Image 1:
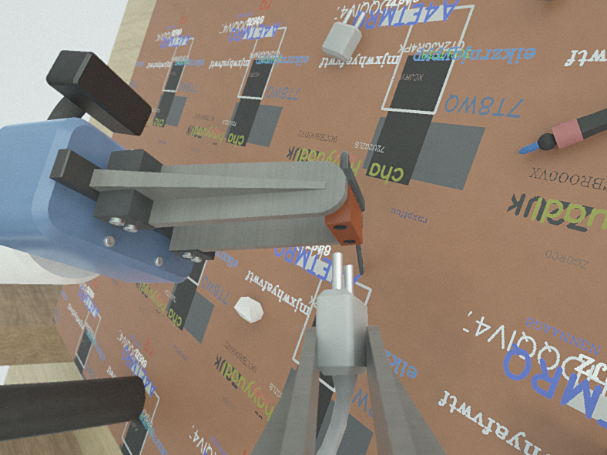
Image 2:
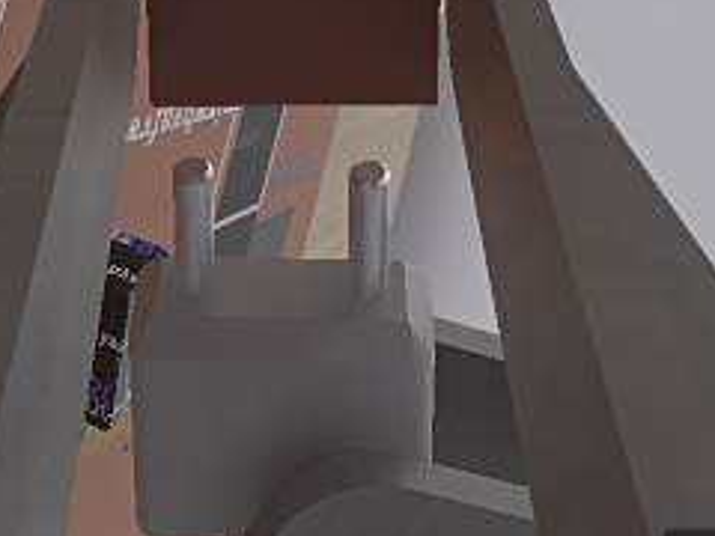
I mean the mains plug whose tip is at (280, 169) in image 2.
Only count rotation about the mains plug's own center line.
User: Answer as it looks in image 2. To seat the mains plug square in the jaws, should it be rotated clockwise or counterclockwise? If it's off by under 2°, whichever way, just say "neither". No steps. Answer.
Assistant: counterclockwise
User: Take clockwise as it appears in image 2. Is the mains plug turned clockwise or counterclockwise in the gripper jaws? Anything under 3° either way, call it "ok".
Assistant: clockwise
